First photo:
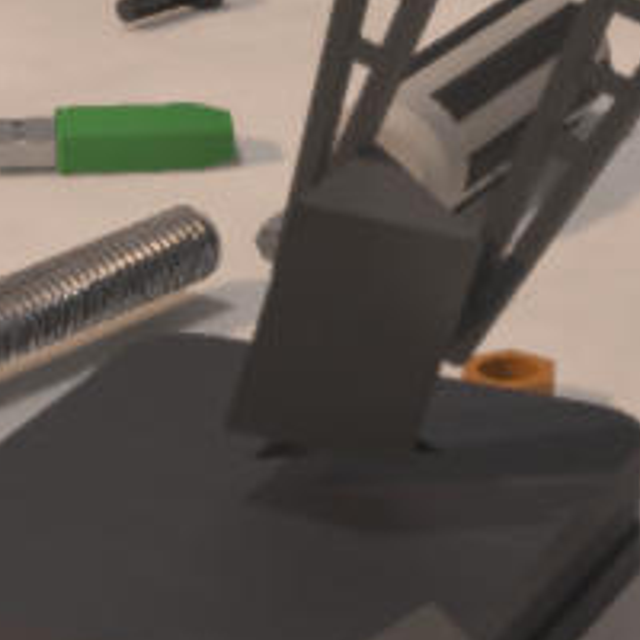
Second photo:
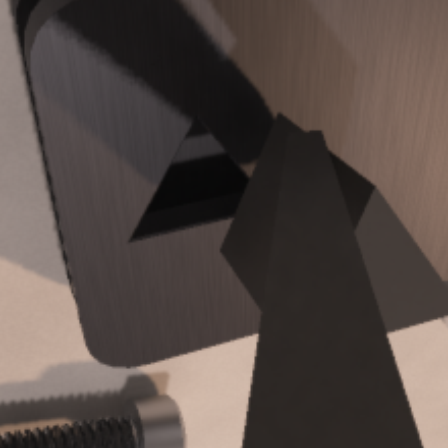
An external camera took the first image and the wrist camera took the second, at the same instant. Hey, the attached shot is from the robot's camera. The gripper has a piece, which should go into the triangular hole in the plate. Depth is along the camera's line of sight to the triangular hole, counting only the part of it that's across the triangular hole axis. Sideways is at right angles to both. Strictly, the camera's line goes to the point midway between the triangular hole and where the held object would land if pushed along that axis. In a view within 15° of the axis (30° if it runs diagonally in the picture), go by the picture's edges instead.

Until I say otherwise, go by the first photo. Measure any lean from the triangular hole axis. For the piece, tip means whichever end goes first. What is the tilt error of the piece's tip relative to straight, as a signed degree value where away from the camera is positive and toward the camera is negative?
+7°

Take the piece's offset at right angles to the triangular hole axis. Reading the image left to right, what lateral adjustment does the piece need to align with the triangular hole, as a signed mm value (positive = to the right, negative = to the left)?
+3.9 mm

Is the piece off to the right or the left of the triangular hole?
It's off to the left.

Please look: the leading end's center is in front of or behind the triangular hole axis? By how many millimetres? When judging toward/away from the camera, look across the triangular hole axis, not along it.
In front, 11.2 mm

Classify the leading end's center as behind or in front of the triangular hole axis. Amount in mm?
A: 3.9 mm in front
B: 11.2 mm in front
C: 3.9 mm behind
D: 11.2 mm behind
B

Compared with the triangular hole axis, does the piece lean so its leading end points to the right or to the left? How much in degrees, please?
Left, 16°
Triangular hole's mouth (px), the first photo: (343, 431)
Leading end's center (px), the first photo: (312, 419)
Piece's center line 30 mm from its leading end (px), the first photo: (379, 213)
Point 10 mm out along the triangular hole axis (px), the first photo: (343, 359)
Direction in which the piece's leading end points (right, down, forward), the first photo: [-0.28, 0.84, 0.47]
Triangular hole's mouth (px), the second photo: (201, 190)
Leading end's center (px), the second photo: (286, 194)
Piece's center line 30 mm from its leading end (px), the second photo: (370, 278)
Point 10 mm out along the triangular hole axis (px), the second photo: (220, 231)
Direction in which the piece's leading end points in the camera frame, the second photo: [-0.34, -0.36, 0.87]
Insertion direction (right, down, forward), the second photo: [-0.36, -0.61, 0.71]
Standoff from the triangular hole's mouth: 6.7 mm
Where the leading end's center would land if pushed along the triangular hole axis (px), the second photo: (271, 169)
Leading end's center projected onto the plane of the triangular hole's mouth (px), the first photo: (312, 468)

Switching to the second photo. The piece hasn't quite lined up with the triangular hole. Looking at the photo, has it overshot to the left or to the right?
It has overshot to the right.

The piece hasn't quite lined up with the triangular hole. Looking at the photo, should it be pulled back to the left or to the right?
It should be pulled back to the left.
